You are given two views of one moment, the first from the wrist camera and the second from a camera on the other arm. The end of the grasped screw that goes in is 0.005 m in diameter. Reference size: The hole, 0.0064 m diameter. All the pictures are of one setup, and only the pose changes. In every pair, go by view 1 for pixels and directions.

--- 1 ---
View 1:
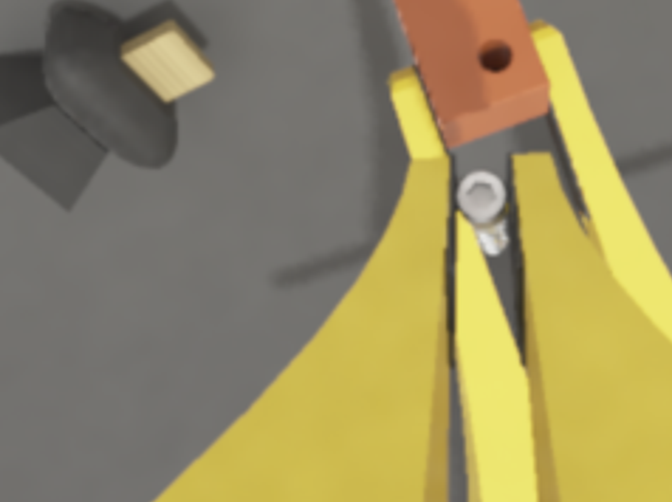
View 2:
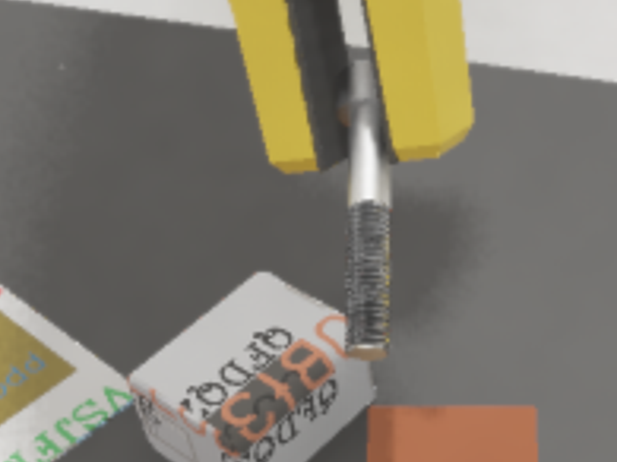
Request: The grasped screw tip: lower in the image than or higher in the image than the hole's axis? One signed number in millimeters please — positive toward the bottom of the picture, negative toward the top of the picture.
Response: +33.2
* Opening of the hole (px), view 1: (495, 55)
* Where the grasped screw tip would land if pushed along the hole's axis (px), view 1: (492, 241)

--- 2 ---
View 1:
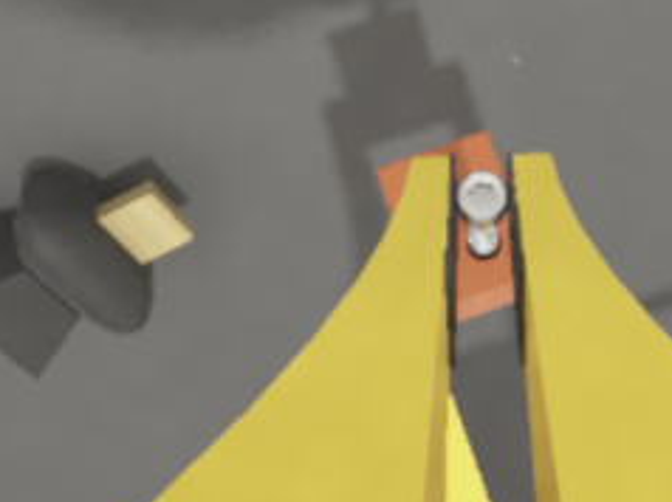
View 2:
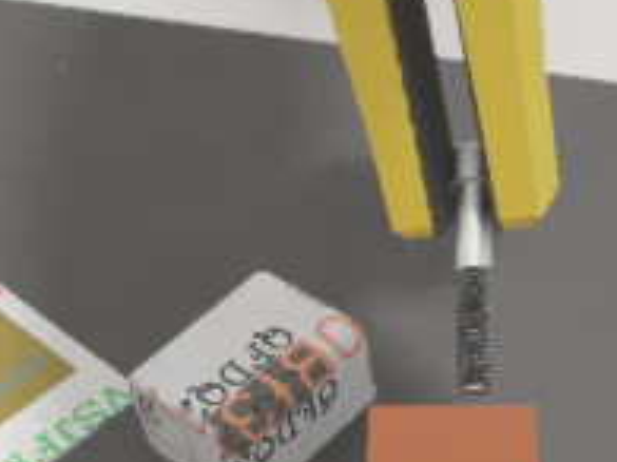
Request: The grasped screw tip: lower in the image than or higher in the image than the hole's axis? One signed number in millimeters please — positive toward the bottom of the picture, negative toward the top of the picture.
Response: 0.0
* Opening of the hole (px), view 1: (483, 242)
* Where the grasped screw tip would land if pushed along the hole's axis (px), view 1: (483, 242)

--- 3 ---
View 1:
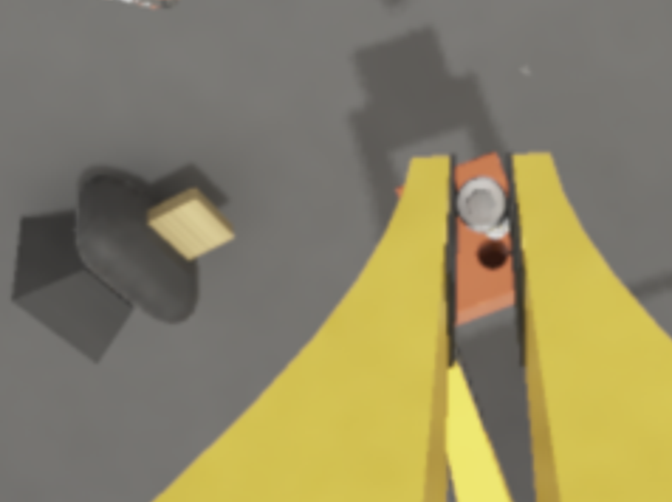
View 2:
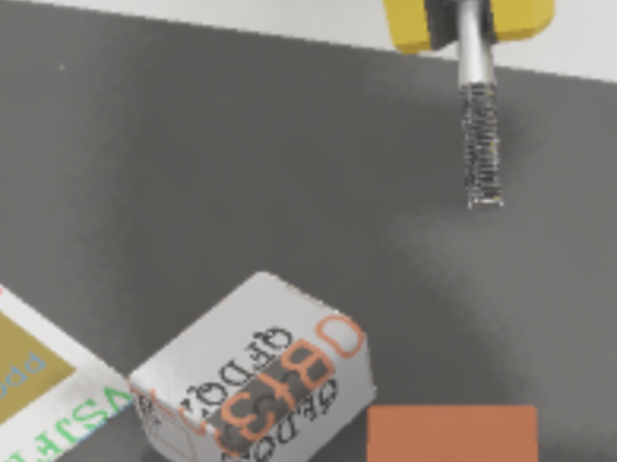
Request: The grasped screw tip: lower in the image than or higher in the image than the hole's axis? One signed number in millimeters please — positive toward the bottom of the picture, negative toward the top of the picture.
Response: -1.3
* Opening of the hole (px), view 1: (492, 253)
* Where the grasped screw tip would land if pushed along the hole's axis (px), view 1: (498, 247)

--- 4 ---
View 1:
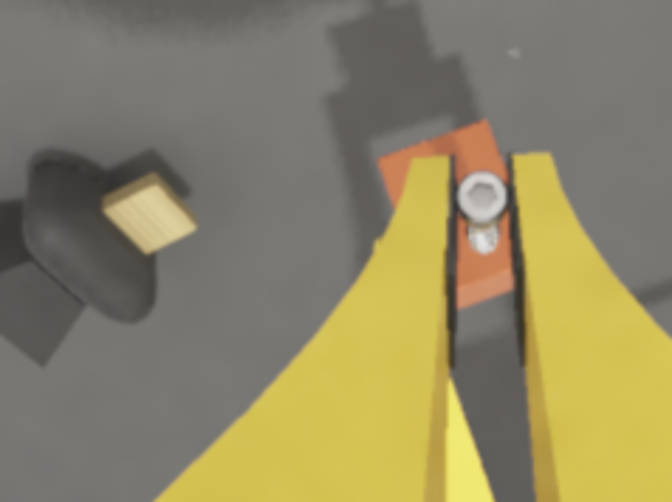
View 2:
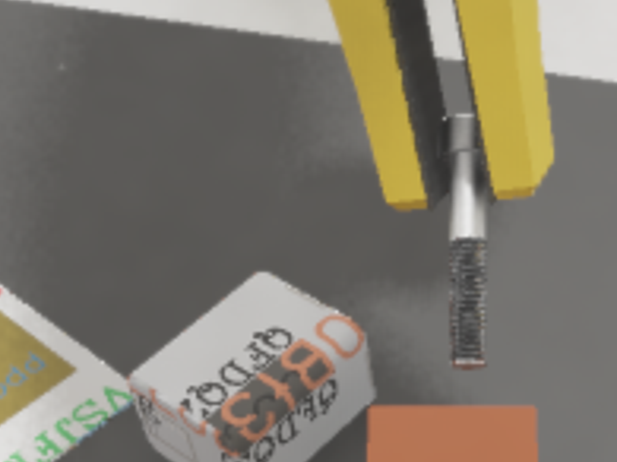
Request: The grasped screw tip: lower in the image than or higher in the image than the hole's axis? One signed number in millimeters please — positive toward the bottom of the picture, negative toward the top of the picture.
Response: +2.8
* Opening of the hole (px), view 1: (483, 230)
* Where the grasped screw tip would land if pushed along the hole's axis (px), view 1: (483, 246)
